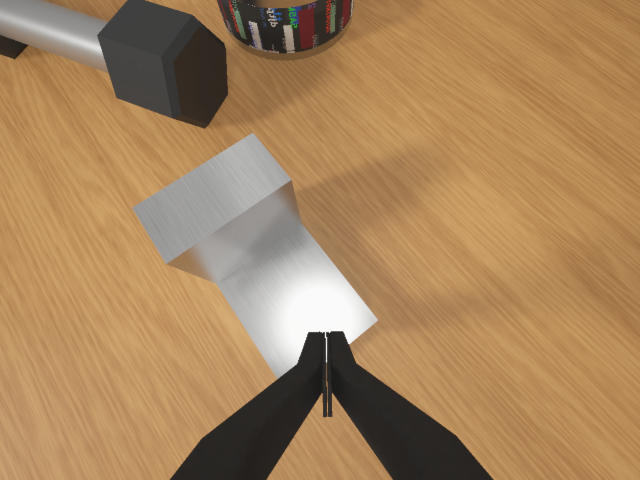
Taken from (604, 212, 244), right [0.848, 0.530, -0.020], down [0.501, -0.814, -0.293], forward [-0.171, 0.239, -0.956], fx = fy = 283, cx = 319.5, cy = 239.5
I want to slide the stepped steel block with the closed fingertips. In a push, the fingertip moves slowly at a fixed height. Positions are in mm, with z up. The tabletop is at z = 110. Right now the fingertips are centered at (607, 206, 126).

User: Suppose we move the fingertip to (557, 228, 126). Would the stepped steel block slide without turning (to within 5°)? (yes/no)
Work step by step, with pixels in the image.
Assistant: The push goes from (326, 344) to (253, 236).
In the image, it goes mostly up.
The center of mass is at (259, 252).
The push's line passes through the center of mass.
Pushing up, through the center of mass, slides it with almost no turn.
Answer: yes

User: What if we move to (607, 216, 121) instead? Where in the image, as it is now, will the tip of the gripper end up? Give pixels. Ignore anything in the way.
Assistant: (338, 322)

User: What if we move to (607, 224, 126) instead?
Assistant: (348, 304)

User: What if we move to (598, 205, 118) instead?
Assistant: (304, 333)

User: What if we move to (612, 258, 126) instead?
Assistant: (398, 242)

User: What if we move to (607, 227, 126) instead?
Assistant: (352, 299)
